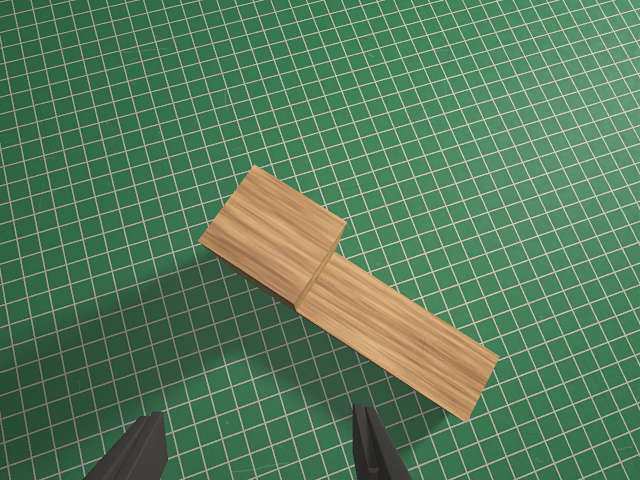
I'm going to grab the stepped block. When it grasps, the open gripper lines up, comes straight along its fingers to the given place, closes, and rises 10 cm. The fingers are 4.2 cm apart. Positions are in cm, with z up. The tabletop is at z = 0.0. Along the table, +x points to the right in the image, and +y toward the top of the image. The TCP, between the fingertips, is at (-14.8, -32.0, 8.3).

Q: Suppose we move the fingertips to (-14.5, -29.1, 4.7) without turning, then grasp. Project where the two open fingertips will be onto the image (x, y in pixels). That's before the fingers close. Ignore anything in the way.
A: (218, 311) and (345, 308)

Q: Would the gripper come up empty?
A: Yes.

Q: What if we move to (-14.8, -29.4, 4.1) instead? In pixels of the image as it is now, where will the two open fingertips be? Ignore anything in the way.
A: (213, 321) and (336, 317)

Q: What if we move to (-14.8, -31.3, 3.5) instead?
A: (214, 378) and (335, 374)
